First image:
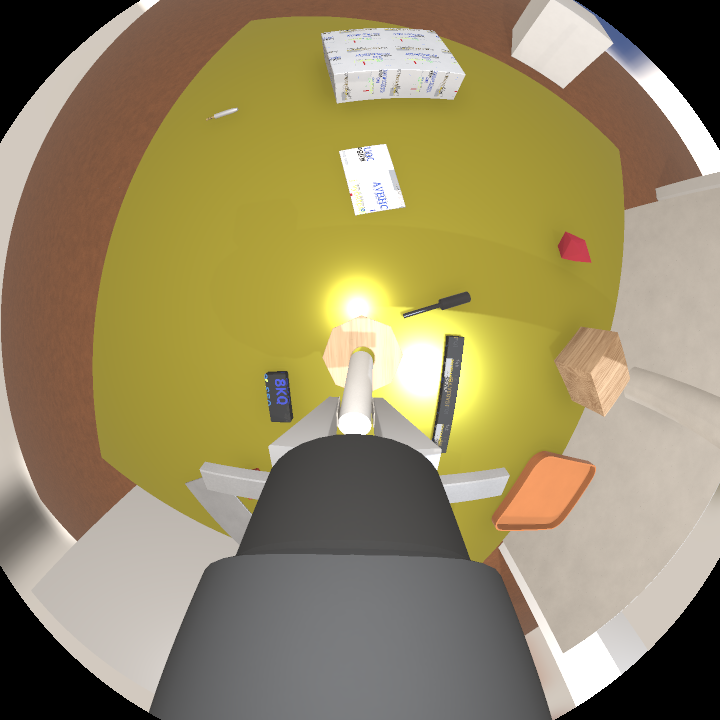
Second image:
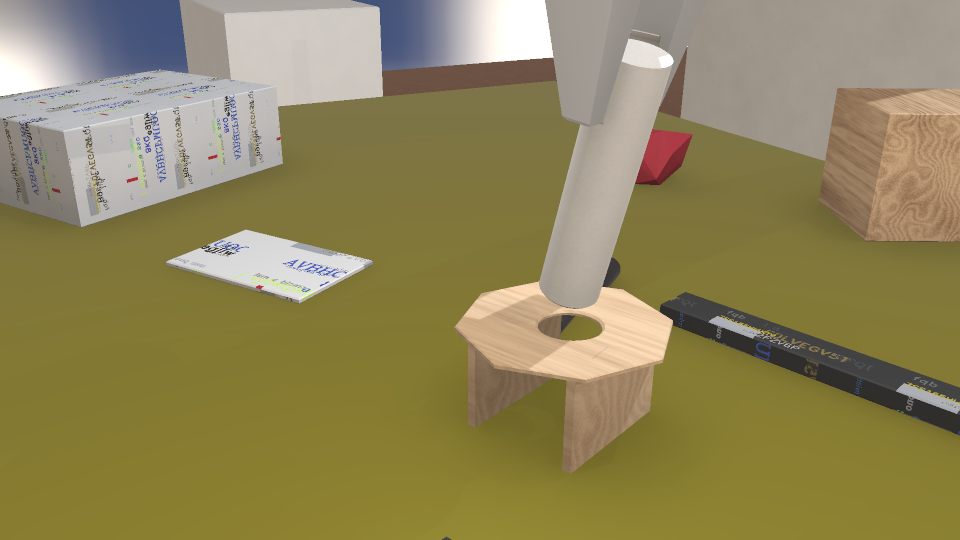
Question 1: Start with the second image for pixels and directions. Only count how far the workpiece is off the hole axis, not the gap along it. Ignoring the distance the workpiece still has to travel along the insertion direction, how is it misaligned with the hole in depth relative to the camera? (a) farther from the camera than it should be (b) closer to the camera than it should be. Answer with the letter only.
b
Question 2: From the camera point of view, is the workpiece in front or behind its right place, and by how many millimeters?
In front, 1.1 mm
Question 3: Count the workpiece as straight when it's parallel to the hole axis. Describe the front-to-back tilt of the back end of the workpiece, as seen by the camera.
Leaning toward the camera
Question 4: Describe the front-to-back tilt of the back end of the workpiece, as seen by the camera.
Leaning toward the camera
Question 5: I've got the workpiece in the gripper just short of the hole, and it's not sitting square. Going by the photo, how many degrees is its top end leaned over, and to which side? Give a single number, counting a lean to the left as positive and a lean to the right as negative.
-11°
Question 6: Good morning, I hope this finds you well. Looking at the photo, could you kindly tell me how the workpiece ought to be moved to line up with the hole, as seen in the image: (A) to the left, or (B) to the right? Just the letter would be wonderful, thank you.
B
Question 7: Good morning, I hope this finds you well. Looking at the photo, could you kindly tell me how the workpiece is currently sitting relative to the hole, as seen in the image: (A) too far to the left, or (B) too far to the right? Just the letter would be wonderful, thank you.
A
